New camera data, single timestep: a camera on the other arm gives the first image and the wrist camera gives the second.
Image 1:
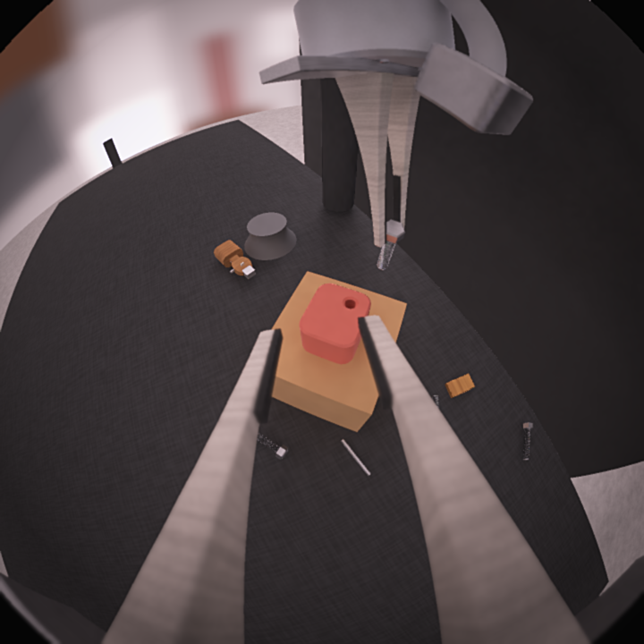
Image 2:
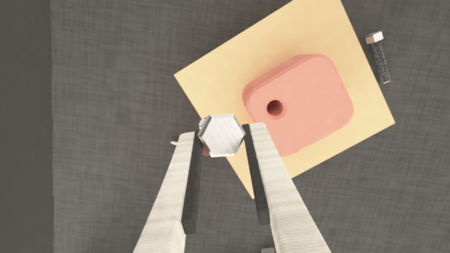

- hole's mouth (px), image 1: (350, 302)
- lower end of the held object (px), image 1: (382, 265)
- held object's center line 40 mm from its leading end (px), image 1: (392, 232)
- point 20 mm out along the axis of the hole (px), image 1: (352, 284)
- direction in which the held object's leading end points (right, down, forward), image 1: [0.03, 0.32, 0.95]
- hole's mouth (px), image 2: (275, 108)
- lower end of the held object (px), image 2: (207, 125)
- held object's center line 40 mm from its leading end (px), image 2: (220, 134)
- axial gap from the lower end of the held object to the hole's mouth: 14.3 mm
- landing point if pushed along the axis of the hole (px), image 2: (209, 118)
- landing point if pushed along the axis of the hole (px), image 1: (379, 278)

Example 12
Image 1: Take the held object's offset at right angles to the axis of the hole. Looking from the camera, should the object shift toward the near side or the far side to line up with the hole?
Near side

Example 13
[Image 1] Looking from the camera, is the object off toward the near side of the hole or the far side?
Far side

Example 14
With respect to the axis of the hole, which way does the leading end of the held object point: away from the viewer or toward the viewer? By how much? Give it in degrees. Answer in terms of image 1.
away, 14 degrees

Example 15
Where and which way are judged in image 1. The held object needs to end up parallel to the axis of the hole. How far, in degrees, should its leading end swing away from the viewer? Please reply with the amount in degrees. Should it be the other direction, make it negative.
-14

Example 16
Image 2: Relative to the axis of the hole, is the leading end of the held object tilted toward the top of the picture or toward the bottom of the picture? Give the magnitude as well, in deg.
down, 10 degrees

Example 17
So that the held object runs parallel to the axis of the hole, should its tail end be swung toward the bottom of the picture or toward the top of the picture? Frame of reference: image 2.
down
